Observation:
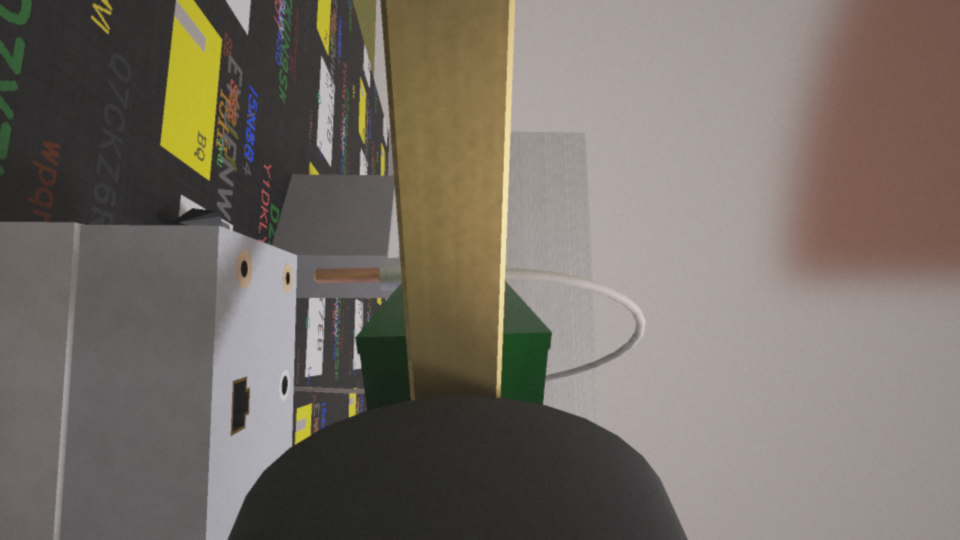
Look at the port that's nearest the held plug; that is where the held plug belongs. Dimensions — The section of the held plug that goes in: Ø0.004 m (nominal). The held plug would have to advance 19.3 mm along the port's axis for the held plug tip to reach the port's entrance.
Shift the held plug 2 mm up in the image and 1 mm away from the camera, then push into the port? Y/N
Yes. It's already straight, so go ahead.
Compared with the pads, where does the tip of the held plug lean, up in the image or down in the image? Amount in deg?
0.0 deg
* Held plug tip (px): (315, 276)
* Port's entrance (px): (244, 268)
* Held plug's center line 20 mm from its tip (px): (389, 274)
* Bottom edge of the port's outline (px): (244, 277)
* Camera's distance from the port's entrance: 14.6 cm
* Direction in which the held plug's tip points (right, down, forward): [-1.00, 0.02, -0.05]
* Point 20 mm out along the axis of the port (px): (319, 269)
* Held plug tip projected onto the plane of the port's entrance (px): (242, 276)
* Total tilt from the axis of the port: 1.2 deg
